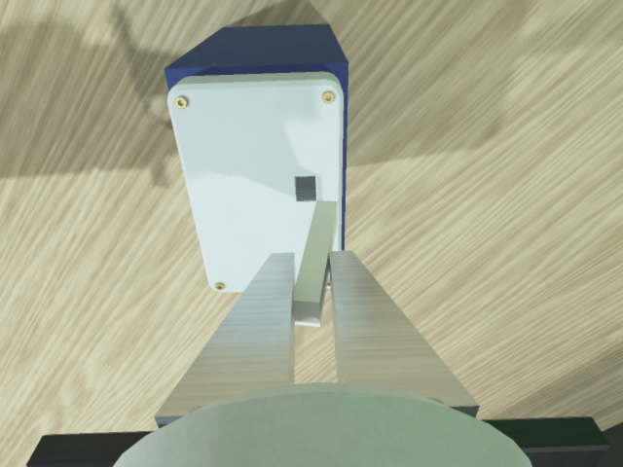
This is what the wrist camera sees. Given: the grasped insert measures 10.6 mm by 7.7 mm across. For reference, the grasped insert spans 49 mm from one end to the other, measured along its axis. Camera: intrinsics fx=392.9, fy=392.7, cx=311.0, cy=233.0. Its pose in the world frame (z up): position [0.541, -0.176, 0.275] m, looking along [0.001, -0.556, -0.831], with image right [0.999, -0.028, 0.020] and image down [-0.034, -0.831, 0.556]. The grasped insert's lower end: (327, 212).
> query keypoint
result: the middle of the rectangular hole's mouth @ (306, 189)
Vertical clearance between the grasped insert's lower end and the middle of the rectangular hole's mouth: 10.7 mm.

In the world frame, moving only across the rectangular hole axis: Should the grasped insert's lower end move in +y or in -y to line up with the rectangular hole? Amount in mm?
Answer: +y, 5 mm
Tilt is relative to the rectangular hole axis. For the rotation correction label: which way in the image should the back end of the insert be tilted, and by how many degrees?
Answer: Right, 10°
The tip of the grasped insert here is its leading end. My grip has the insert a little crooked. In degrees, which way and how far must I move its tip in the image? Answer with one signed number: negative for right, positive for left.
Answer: 10°
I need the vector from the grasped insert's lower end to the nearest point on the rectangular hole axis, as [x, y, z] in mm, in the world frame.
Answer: [-7.7, 4.5, 0.0]
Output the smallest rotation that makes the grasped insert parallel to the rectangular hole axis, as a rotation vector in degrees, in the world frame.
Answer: [-5, 10, 0]
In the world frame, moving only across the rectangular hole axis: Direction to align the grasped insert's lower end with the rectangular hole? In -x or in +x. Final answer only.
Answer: -x
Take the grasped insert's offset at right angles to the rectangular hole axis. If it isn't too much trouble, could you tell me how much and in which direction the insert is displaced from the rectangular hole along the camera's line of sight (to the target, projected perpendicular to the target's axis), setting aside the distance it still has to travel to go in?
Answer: 5 mm away from the camera
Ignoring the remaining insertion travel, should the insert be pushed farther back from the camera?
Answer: No.
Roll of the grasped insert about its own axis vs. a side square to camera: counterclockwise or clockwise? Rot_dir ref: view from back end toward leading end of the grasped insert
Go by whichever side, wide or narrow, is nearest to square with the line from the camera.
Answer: counterclockwise
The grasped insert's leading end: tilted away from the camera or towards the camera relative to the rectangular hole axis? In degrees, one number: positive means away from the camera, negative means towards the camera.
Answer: -5
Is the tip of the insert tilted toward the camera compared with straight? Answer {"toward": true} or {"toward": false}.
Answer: {"toward": true}
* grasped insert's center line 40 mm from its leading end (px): (311, 290)
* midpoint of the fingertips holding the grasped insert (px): (311, 257)
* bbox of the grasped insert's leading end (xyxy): [316, 200, 337, 224]
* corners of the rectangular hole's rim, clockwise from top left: (295, 177), (315, 176), (316, 201), (296, 201)
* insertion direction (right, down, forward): [-0.02, -0.56, 0.83]
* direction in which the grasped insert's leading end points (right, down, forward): [0.15, -0.63, 0.77]
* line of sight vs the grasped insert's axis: 37 degrees
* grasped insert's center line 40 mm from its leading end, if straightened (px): (334, 282)
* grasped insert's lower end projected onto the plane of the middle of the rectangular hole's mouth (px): (325, 198)
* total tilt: 11 degrees
